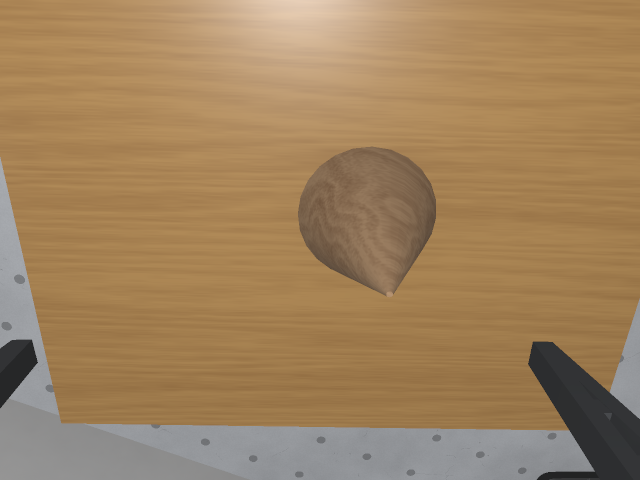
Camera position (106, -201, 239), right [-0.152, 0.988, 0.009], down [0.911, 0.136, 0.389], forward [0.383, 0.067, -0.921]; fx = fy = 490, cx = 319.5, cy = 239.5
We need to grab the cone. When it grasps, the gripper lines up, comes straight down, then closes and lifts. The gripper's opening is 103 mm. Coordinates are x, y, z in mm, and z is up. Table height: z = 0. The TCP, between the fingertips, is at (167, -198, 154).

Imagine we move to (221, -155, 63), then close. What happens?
The fingers miss it, and close on air.

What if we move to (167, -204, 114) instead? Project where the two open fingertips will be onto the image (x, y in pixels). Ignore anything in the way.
(87, 263) and (452, 265)
